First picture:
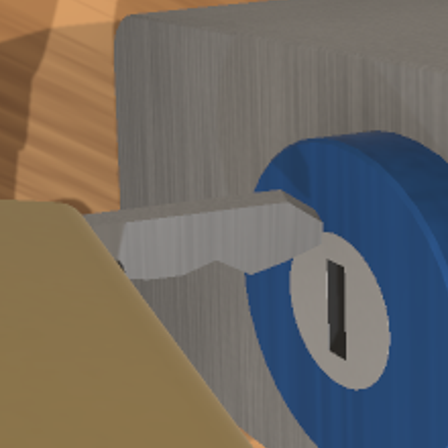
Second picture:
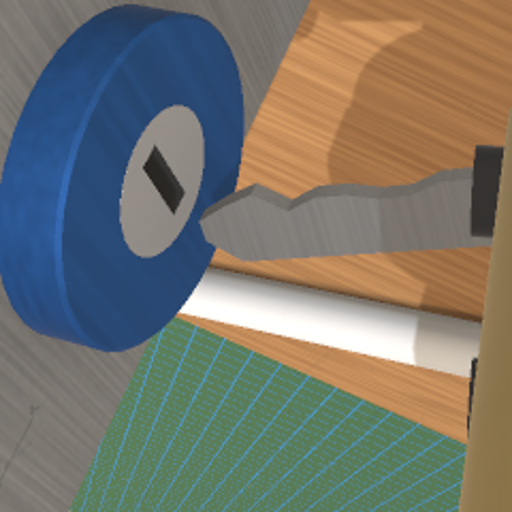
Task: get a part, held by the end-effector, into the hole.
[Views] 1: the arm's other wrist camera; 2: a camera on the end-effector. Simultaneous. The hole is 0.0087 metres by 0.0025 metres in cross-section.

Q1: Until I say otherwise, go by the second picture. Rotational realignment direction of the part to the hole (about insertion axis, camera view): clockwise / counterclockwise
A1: counterclockwise
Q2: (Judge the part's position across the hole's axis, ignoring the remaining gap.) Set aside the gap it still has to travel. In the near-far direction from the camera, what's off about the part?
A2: It's too far from the camera.
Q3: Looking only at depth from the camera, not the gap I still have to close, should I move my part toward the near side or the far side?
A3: Toward the near side.
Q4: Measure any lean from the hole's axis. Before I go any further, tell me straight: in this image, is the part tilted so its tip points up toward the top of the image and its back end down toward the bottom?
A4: No
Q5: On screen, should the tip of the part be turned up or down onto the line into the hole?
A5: up
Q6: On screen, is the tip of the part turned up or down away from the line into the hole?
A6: down
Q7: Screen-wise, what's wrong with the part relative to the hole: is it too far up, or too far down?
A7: It's too far down on the screen.
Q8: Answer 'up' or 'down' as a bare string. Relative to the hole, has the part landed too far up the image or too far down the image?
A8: down
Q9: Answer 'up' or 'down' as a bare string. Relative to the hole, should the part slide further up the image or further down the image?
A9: up
